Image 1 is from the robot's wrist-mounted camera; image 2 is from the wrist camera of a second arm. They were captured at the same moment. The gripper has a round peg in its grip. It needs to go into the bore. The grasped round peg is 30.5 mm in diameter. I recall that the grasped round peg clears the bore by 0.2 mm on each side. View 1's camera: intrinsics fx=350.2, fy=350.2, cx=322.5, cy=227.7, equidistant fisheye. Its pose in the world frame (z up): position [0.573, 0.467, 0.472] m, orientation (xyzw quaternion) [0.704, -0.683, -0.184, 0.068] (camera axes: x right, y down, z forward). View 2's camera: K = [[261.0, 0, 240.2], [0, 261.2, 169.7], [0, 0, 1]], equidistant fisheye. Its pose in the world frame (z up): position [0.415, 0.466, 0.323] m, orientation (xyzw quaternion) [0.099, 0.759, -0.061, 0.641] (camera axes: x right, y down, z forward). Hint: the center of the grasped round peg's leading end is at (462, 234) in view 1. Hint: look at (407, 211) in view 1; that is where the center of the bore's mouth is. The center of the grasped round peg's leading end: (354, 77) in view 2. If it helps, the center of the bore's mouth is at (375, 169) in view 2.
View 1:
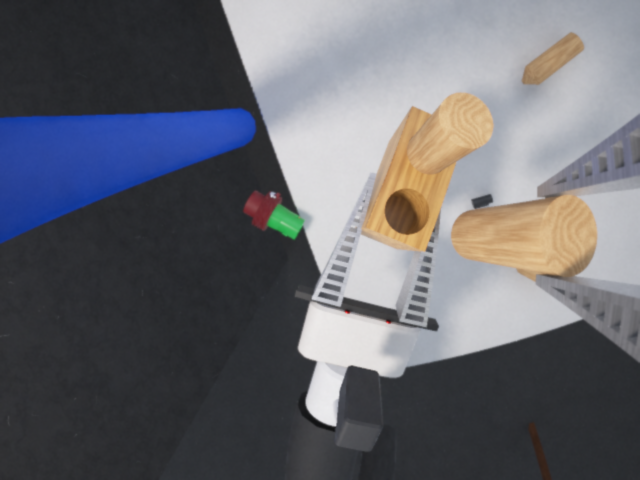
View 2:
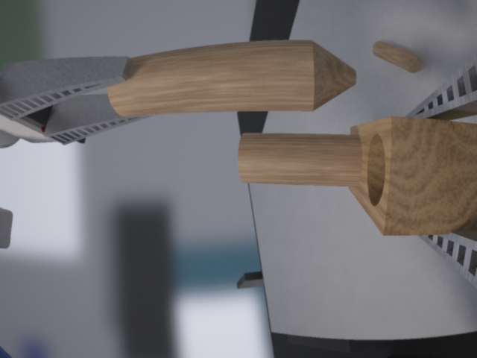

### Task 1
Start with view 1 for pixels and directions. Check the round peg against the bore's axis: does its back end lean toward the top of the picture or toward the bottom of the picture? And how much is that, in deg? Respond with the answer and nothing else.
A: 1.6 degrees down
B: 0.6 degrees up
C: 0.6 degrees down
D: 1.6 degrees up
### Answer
A

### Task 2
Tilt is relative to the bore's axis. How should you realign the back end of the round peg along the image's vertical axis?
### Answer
Tilt it up

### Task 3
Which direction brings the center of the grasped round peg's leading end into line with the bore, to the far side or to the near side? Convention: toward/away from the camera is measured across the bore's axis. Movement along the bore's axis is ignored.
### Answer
near side

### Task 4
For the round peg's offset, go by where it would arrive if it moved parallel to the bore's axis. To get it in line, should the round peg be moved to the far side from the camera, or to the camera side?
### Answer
To the camera side, 32.4 mm.

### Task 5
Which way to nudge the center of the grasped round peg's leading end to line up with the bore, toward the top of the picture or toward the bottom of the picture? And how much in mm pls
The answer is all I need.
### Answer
up, 21.4 mm

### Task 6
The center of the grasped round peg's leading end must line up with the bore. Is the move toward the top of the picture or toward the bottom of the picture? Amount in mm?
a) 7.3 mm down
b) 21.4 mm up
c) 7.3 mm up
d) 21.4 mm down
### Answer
b
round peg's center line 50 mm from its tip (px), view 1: (498, 235)
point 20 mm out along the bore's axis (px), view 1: (415, 208)
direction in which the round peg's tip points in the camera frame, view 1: [0.00, 0.01, 1.00]
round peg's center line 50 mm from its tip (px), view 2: (238, 76)
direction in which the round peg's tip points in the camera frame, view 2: [0.97, 0.04, -0.23]
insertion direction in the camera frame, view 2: [0.97, 0.03, -0.25]
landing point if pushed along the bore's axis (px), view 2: (375, 78)
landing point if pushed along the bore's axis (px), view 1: (457, 235)
